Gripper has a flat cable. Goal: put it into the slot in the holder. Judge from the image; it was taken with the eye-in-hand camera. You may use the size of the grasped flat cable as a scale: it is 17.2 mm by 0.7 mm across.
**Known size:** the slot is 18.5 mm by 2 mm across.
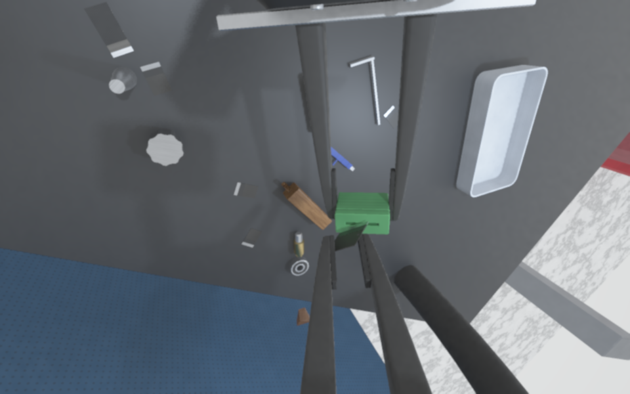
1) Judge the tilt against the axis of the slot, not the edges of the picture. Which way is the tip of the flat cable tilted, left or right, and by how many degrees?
Right, 14 degrees
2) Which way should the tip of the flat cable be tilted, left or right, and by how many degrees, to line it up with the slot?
Left, 14 degrees
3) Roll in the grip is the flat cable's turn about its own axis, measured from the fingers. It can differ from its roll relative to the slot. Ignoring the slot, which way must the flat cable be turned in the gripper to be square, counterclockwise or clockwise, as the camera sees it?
It must be turned clockwise in the gripper.
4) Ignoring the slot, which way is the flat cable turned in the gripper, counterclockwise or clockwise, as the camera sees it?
It's turned counterclockwise in the gripper.
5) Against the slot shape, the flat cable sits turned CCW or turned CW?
CCW
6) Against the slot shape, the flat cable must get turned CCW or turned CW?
CW
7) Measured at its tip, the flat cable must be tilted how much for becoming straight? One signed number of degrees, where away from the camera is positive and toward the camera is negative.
-11°
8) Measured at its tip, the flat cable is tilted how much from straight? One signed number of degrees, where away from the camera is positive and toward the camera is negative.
+11°
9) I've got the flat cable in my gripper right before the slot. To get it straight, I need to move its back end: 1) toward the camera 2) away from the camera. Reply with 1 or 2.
2
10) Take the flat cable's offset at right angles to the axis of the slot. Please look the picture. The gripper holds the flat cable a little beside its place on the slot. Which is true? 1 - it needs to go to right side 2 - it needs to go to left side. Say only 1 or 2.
1
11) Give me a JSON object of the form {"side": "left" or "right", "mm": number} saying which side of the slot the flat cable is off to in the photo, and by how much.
{"side": "left", "mm": 3.8}
